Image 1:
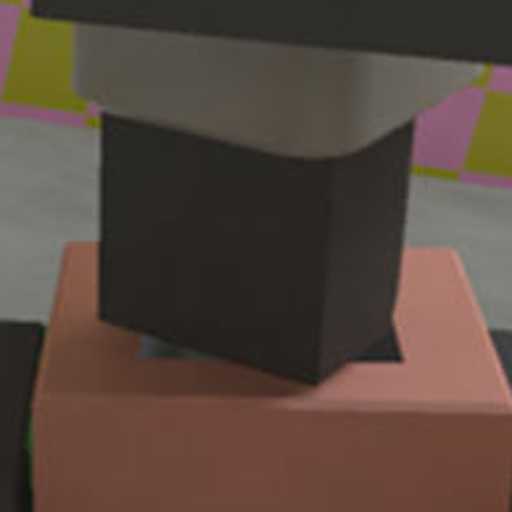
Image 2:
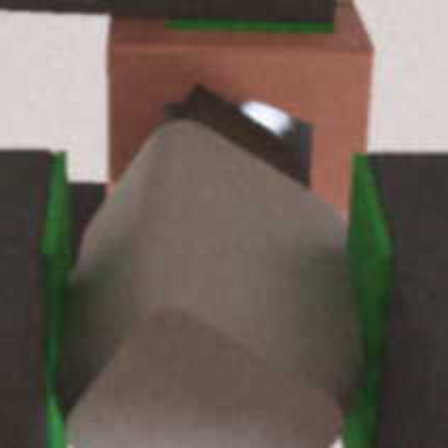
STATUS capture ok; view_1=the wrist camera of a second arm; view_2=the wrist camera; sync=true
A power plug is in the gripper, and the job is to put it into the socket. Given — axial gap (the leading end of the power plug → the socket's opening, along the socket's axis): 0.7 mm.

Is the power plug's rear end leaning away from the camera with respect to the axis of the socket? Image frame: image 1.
no
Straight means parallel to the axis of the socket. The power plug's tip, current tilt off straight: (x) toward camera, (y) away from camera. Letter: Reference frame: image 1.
y
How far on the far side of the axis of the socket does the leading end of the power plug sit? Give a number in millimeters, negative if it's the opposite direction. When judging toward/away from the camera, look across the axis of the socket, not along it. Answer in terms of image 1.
-1.8
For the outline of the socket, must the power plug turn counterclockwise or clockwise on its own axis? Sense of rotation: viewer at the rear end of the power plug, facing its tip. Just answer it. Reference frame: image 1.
counterclockwise
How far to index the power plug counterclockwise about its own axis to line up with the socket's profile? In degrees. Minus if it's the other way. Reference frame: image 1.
32
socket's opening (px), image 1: [267, 313]
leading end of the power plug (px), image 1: [267, 312]
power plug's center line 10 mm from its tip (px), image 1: [278, 137]
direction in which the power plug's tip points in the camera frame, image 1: [-0.03, 0.89, 0.45]
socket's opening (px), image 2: [236, 173]
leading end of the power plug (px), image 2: [217, 175]
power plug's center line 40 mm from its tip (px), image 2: [204, 414]
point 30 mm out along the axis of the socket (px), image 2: [256, 329]
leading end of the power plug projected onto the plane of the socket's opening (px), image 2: [217, 172]
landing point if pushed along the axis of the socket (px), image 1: [266, 325]
